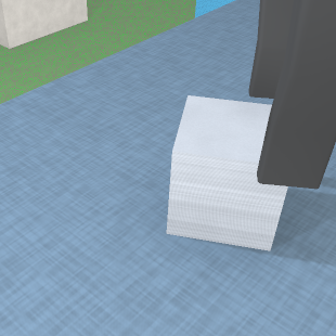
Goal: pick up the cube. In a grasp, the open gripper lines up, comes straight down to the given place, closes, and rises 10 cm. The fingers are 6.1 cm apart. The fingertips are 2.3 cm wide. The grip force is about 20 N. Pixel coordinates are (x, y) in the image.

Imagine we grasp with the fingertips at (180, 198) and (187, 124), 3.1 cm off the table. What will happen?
It's held firmly, and lifts cleanly.
